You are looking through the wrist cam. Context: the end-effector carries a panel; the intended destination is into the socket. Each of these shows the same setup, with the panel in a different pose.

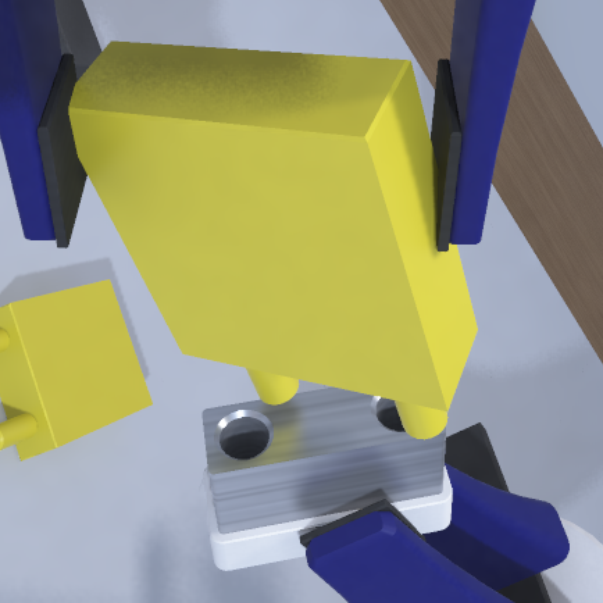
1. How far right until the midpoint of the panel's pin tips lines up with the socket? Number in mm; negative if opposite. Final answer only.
-4.3
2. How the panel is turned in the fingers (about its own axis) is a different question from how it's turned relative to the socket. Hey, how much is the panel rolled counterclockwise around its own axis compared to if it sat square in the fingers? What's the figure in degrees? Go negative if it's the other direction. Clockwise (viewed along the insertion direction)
-24
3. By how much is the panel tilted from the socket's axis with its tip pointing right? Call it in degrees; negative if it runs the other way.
12
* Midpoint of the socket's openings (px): [322, 420]
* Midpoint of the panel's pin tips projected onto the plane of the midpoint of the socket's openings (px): [350, 424]
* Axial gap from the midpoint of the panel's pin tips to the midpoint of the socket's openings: 4.9 mm

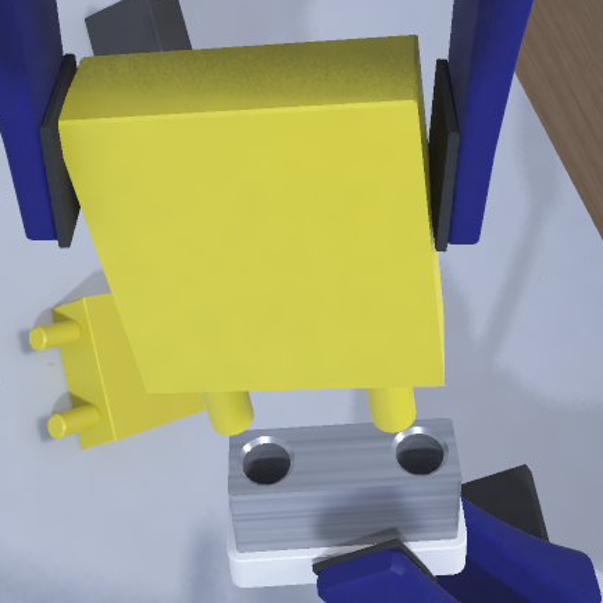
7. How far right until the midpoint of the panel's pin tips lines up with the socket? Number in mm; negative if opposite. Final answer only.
4.4
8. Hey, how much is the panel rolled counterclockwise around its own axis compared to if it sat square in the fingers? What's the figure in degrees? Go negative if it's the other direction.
-4
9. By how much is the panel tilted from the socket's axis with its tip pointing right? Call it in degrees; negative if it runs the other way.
5
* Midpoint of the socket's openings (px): [343, 455]
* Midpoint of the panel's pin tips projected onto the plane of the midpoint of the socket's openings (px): [316, 469]
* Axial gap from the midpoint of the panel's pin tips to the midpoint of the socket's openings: 12.9 mm

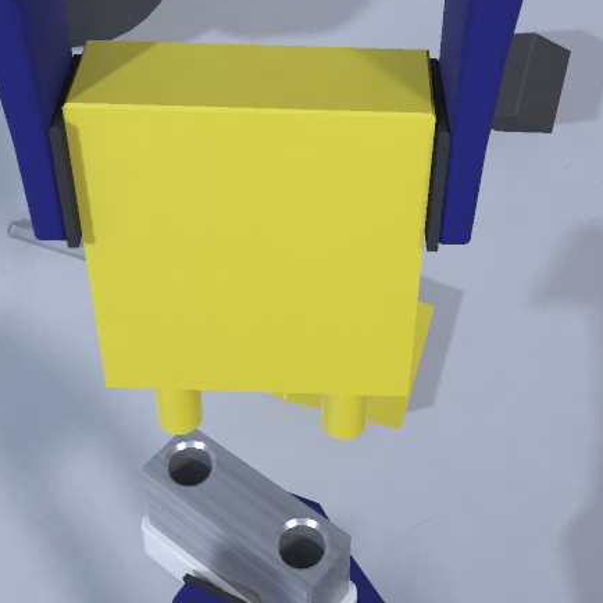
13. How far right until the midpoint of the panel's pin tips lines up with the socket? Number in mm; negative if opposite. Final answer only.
-3.3
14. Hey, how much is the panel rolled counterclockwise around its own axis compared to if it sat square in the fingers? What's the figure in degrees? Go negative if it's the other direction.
-2
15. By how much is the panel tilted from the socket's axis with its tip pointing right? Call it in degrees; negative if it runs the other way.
0
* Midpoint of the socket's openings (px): [244, 502]
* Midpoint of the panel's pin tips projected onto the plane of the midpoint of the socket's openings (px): [264, 520]
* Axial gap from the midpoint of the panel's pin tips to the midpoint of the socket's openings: 25.8 mm

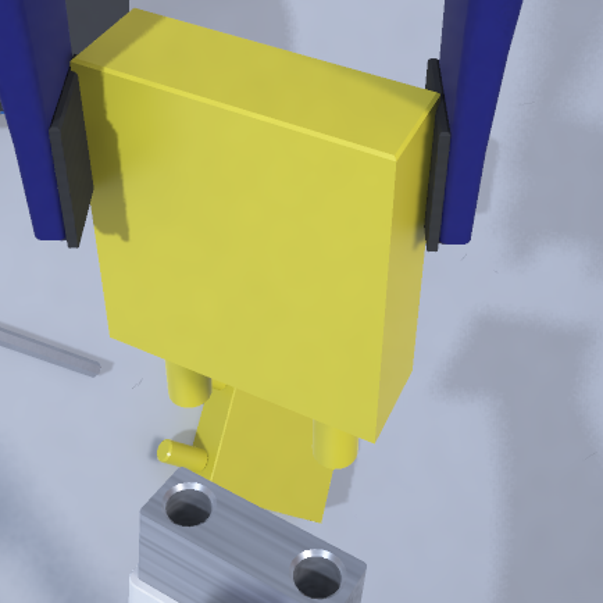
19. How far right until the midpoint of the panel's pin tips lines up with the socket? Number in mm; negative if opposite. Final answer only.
0.2
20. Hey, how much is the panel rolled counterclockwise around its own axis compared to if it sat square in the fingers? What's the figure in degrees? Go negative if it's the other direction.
-26
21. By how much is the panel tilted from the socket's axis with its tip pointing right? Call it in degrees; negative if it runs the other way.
4
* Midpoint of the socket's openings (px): [251, 537]
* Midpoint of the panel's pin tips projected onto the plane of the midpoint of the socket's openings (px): [250, 537]
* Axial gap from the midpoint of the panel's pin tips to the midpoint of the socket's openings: 25.1 mm

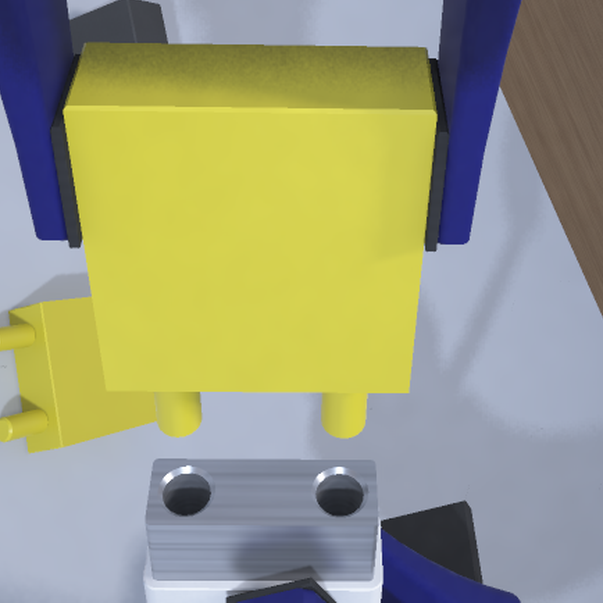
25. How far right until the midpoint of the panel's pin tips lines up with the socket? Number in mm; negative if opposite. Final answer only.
0.0
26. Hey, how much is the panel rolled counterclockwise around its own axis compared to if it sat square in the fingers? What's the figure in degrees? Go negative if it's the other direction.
0
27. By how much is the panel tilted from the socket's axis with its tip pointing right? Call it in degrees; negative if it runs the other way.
0
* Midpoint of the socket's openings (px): [263, 491]
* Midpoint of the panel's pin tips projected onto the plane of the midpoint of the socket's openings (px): [263, 491]
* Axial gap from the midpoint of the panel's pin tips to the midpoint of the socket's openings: 17.6 mm

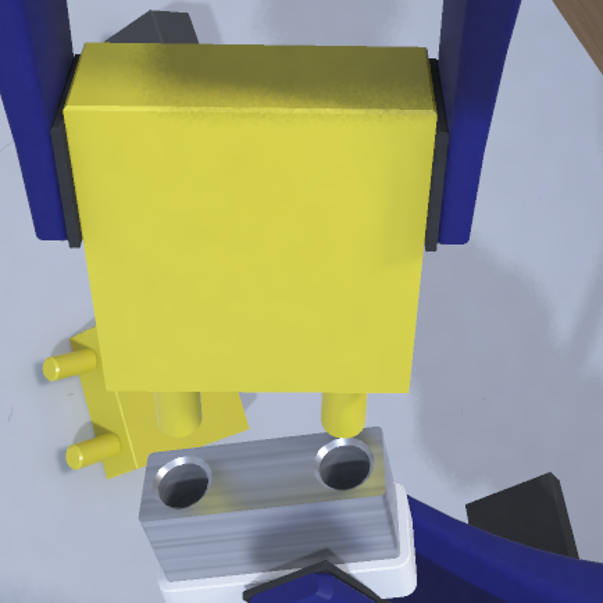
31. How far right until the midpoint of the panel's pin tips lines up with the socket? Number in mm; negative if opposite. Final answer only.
-2.3
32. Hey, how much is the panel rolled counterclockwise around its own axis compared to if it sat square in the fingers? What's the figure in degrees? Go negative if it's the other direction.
0
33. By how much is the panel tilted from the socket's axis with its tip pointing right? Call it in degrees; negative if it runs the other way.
-10
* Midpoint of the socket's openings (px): [262, 473]
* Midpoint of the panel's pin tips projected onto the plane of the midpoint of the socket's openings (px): [267, 440]
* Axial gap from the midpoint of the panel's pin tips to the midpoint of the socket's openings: 4.6 mm

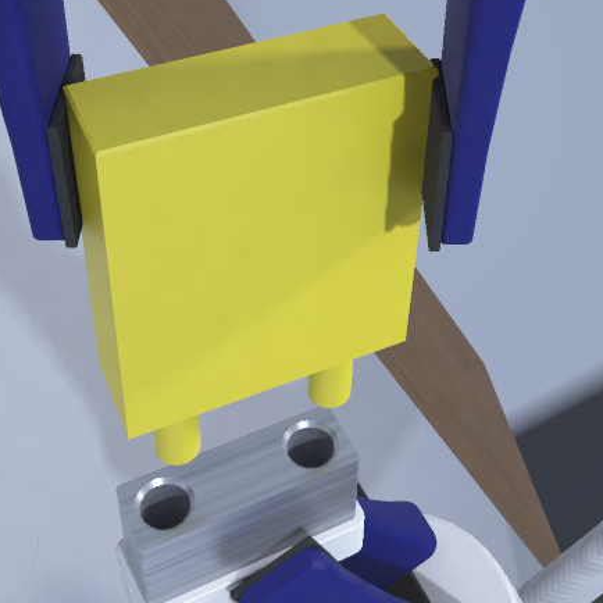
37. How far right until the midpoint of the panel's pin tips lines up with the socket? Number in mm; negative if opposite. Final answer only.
-2.7
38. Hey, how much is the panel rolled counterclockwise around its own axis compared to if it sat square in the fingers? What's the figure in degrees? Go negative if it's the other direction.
25
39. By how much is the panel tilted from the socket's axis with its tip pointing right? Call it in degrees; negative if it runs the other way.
-1
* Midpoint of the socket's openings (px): [239, 472]
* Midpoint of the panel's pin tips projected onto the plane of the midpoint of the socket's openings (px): [256, 465]
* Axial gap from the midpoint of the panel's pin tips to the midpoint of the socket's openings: 11.4 mm

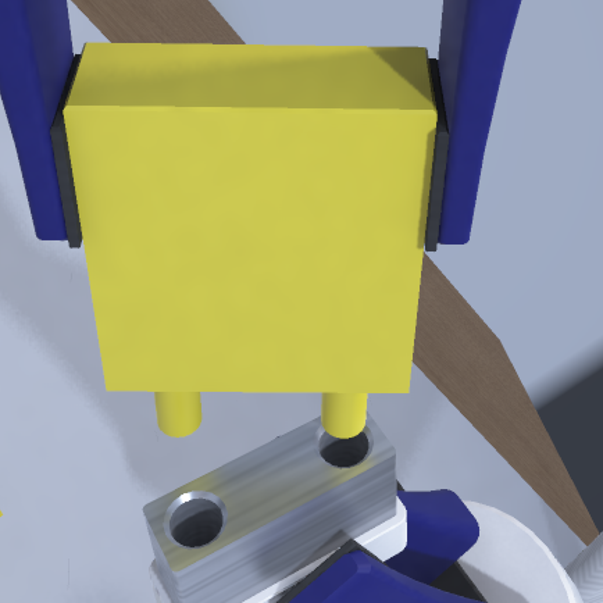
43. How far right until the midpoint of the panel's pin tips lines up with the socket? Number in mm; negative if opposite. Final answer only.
0.3
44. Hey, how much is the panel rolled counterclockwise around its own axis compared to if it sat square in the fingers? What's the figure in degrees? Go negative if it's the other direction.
0
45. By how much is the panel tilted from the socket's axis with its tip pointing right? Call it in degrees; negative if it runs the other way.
-4
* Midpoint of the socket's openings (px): [271, 479]
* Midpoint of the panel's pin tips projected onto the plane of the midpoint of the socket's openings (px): [263, 437]
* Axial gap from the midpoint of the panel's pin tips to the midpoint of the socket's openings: 3.9 mm
